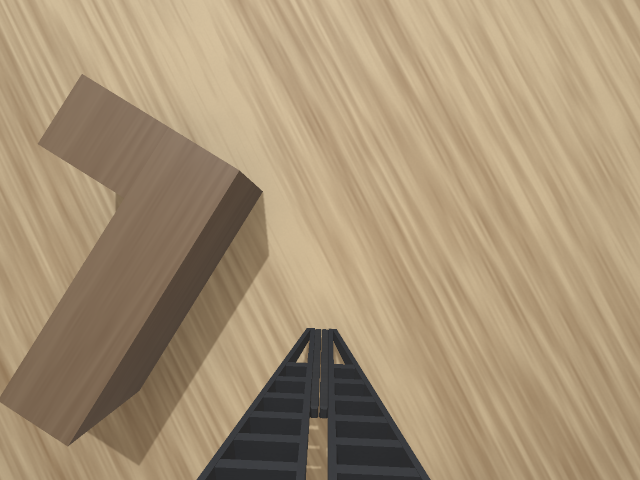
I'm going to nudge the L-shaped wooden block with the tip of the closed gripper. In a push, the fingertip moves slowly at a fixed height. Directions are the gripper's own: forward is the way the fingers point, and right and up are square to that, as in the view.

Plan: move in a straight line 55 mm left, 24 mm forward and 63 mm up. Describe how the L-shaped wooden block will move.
It slides, and turns counterclockwise by about 35° (seen from above).
